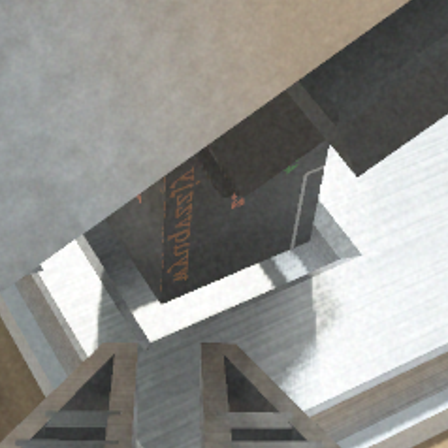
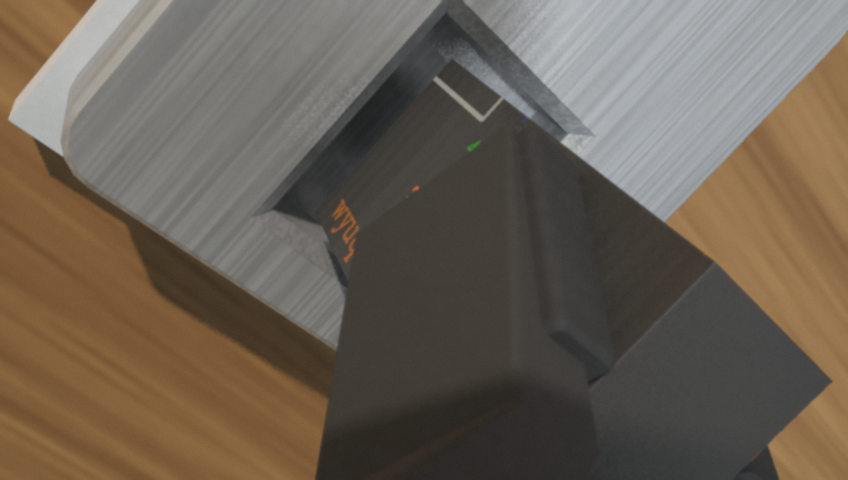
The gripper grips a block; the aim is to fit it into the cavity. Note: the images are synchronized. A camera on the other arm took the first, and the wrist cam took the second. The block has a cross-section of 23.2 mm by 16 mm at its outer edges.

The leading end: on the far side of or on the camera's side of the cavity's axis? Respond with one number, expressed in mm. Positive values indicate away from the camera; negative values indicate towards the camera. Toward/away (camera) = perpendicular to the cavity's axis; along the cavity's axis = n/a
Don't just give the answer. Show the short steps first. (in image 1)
Image 1: leading end at (207, 231), cavity at (207, 232)
Image 2: leading end at (430, 176), cavity at (430, 176)
Let g be the gap along the axis, d the offset away from image 1's camera, and s the offset to the right in image 1
s ≈ 0.0 mm
In image 1 it looks 0.1 mm out along the axis: 0.62 g + 0.78 d = 0.1
In image 2 it looks 0.1 mm out along the axis: 0.46 g - 0.81 d + 0.37 s = 0.1
Solving: g = 0.2 mm, d = 0.0 mm
=> 0.0
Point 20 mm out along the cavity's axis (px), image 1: (216, 131)
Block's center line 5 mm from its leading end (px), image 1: (209, 208)
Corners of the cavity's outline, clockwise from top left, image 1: (75, 214), (258, 141), (342, 250), (150, 333)
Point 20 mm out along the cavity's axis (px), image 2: (490, 249)
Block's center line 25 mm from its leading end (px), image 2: (509, 272)
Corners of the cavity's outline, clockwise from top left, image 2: (451, 15), (575, 139), (411, 315), (274, 215)
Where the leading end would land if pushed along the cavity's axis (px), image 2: (429, 176)
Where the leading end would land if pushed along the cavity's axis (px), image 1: (207, 232)
